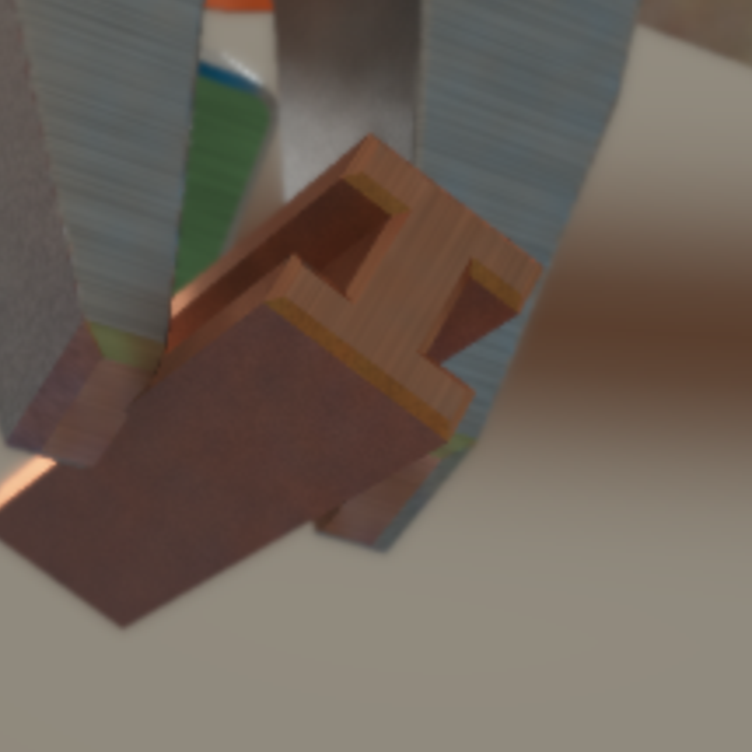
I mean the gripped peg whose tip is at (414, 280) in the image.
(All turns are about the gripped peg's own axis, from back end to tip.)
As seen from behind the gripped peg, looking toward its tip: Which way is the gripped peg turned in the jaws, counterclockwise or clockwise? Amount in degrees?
Counterclockwise, 21°

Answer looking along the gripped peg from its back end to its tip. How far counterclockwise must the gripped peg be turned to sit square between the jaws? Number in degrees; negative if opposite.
-21

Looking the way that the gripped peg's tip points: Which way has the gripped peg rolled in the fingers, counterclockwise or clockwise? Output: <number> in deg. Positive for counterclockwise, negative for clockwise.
21

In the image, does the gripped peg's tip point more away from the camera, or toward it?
Toward

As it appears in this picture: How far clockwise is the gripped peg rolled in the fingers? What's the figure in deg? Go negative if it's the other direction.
21
